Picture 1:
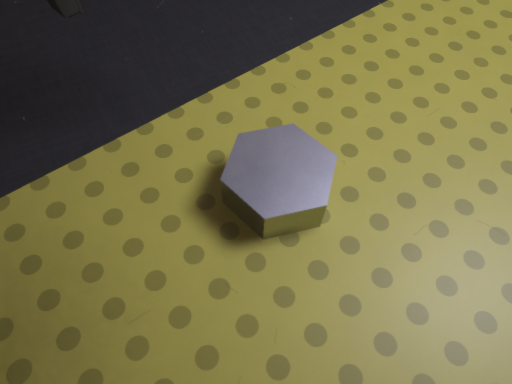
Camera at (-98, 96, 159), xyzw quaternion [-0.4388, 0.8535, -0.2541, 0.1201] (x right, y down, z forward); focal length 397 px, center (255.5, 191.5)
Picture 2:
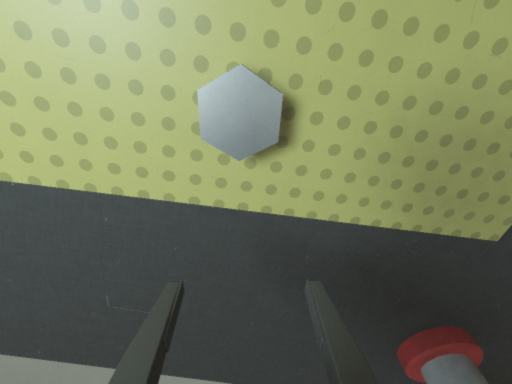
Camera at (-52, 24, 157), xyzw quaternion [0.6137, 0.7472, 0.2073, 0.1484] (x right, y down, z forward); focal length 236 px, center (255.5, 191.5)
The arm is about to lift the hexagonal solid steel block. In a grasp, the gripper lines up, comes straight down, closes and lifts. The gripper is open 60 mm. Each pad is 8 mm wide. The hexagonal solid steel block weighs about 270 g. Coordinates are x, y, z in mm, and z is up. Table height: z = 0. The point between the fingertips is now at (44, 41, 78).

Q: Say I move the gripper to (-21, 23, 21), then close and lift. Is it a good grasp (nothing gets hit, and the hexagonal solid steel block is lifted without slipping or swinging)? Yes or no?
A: No

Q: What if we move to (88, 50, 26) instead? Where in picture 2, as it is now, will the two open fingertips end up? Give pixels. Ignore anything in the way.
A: (208, 269) and (285, 268)

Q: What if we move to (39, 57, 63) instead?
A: (221, 259) and (330, 258)

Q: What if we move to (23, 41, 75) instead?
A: (187, 250) and (317, 250)

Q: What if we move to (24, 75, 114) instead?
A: (266, 346) and (439, 343)

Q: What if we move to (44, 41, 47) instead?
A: (195, 243) and (294, 243)

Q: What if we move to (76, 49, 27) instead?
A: (208, 258) and (288, 258)
